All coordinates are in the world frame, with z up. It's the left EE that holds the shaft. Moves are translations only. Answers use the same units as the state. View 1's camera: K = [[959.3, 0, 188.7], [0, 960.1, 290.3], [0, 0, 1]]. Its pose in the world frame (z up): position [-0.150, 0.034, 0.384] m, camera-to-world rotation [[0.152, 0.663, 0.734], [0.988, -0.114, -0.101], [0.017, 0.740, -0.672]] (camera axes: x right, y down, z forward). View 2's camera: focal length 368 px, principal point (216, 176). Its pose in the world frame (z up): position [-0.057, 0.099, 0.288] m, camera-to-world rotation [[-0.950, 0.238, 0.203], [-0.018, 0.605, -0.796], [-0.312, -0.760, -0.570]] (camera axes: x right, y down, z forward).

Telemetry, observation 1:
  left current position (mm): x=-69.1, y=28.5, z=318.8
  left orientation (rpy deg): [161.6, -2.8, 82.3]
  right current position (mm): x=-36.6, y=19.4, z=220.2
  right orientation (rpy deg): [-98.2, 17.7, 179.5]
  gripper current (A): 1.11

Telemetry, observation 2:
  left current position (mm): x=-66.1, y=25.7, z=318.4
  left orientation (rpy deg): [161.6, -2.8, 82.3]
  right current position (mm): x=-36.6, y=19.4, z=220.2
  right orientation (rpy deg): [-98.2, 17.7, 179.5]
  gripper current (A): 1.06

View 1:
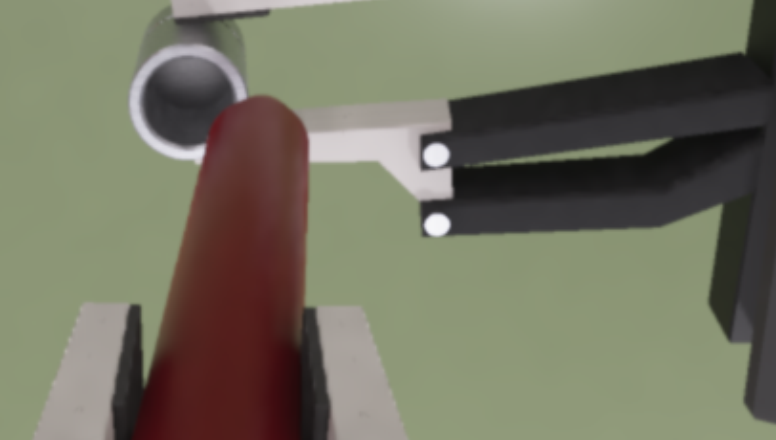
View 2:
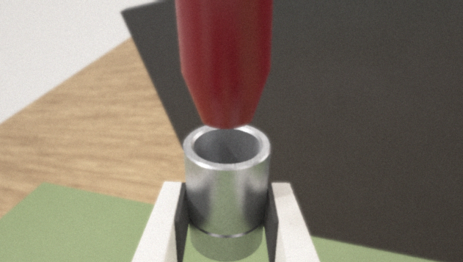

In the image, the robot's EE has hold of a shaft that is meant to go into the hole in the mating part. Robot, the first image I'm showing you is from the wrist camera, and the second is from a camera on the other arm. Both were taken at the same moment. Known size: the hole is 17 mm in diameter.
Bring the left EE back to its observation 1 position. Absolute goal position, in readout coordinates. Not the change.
x=-69.1, y=28.5, z=318.8
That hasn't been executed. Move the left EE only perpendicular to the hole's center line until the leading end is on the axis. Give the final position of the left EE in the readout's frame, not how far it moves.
x=-66.2, y=12.7, z=318.4
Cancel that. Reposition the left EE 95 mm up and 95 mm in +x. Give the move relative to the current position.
x=95.0, y=0.0, z=95.0
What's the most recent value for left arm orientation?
[161.6, -2.8, 82.3]
